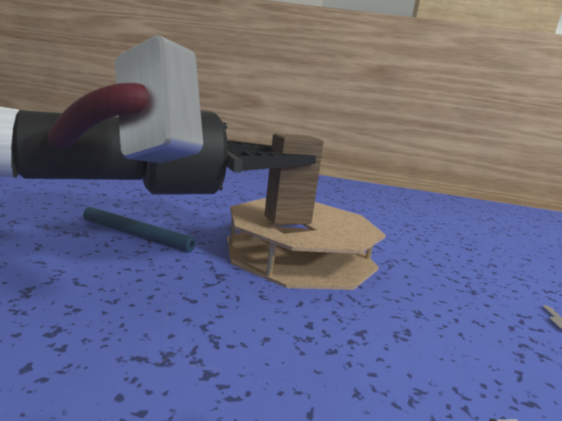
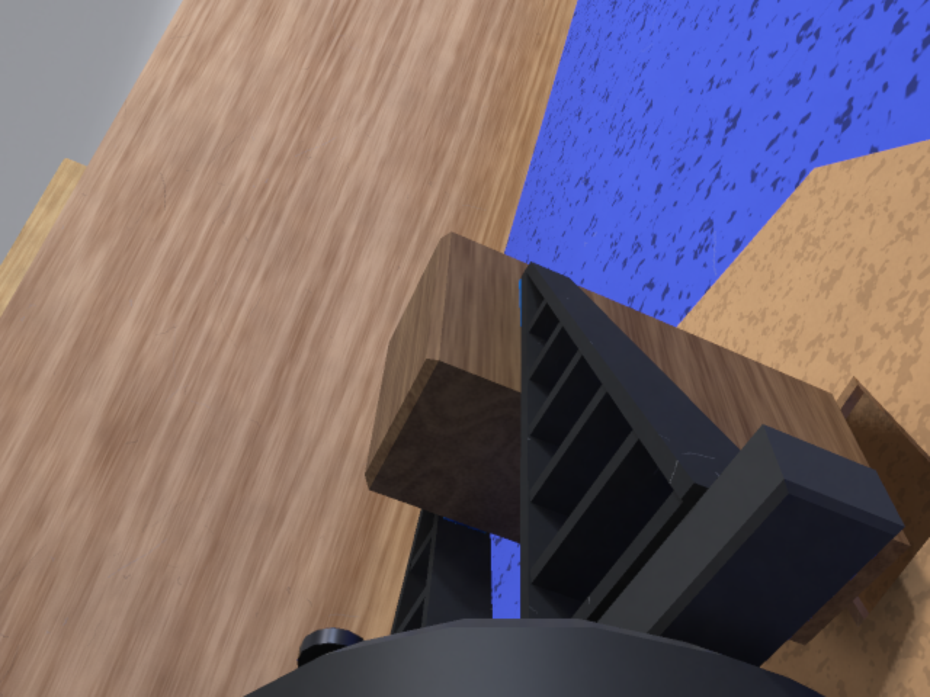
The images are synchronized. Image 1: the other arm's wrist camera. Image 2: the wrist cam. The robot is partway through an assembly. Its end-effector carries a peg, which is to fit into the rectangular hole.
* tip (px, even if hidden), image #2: (825, 514)
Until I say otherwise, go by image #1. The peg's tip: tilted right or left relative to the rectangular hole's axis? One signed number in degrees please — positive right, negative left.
1
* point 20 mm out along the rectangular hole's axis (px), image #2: (747, 447)
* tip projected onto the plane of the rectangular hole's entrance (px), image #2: (849, 523)
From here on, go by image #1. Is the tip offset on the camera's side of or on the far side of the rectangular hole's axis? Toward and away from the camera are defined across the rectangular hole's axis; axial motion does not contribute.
far side
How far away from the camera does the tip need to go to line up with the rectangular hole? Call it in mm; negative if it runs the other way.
-1
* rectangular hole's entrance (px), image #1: (292, 226)
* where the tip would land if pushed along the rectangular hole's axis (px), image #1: (286, 225)
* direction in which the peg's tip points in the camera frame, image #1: [-0.11, 0.95, 0.30]
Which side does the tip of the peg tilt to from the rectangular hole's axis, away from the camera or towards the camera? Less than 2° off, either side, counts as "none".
none
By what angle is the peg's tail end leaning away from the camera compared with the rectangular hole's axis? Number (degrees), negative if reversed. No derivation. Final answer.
-1
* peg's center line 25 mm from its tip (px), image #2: (687, 460)
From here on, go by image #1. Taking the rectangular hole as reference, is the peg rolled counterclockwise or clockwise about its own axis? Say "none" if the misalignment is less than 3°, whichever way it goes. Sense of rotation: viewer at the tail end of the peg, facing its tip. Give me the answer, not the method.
clockwise
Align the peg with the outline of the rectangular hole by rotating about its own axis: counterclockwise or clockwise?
counterclockwise
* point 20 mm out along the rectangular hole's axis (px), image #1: (296, 204)
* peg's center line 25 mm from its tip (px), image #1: (291, 192)
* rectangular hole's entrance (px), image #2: (855, 491)
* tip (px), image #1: (287, 220)
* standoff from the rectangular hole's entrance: 4 mm
